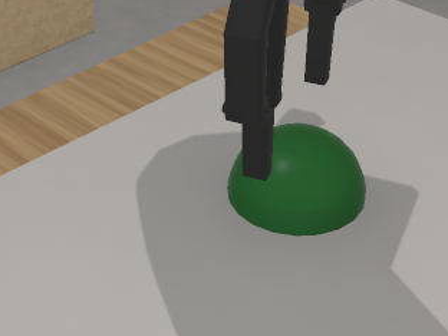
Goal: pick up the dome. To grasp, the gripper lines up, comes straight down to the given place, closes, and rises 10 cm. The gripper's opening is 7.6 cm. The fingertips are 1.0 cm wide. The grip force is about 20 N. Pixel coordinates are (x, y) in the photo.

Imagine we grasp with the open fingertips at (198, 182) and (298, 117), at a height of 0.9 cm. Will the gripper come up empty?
Yes.
